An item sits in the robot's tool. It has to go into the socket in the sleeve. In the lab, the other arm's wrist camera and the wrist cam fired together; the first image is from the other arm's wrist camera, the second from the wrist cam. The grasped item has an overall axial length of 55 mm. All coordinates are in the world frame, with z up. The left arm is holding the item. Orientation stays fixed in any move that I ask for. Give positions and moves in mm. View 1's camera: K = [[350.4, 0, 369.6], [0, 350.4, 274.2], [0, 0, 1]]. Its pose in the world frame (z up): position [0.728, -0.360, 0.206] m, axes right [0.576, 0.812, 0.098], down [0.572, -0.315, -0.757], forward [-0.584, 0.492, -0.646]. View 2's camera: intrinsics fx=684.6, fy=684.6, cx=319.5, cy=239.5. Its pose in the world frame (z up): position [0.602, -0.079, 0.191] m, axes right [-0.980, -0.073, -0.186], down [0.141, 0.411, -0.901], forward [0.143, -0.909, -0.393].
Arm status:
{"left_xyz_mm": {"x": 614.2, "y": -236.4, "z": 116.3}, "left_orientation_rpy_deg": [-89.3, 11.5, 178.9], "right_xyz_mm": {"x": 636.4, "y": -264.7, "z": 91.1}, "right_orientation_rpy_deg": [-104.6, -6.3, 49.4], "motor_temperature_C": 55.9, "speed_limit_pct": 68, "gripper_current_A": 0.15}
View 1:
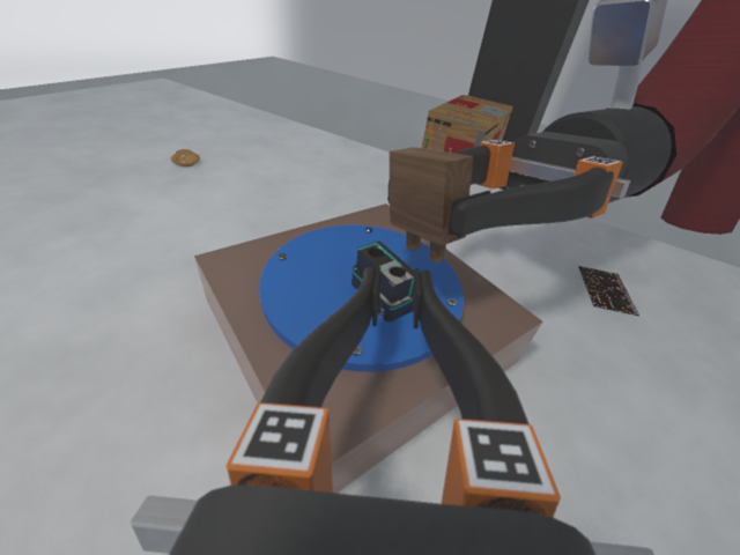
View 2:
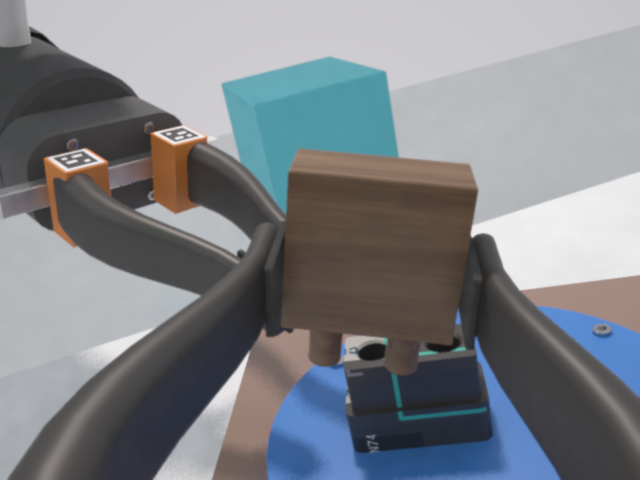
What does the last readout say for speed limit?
68%
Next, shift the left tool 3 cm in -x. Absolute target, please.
{"x": 584.2, "y": -236.4, "z": 116.3}
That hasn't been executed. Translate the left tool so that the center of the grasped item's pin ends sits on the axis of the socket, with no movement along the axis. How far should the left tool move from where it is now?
{"x": -12.0, "y": -17.2, "z": 0.0}
